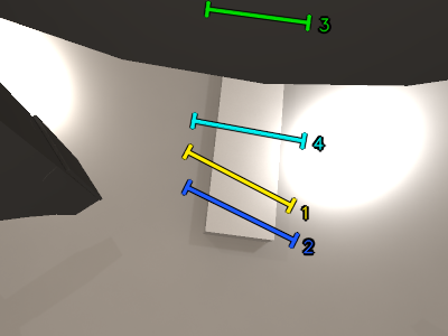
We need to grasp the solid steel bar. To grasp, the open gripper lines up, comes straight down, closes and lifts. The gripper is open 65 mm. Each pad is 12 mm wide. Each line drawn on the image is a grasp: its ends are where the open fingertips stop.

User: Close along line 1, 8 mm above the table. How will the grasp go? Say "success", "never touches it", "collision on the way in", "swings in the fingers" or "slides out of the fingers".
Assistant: swings in the fingers
